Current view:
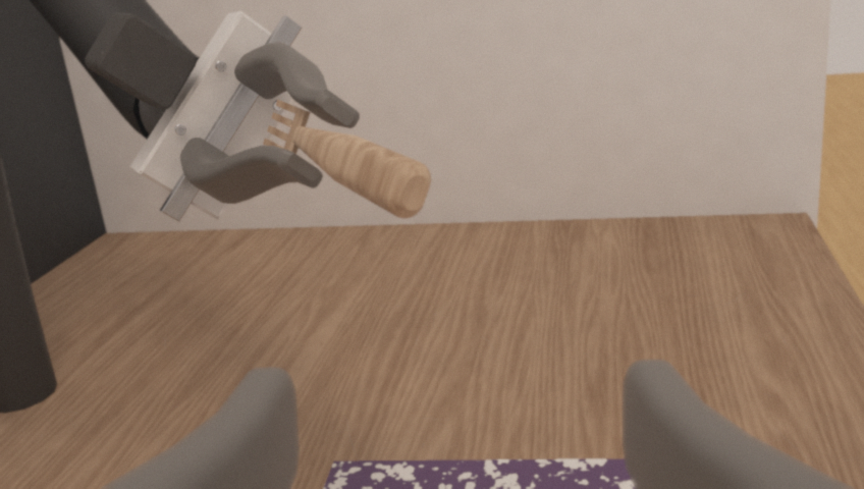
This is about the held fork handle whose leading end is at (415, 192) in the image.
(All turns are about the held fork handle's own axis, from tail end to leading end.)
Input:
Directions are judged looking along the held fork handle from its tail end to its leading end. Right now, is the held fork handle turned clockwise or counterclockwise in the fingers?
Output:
clockwise
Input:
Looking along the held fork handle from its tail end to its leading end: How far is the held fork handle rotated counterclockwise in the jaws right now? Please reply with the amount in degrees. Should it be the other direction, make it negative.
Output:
-15.1
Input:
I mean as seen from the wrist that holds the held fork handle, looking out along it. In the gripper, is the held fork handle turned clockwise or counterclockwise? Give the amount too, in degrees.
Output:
clockwise, 15.1 degrees
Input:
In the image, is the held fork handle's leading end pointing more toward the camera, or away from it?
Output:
toward
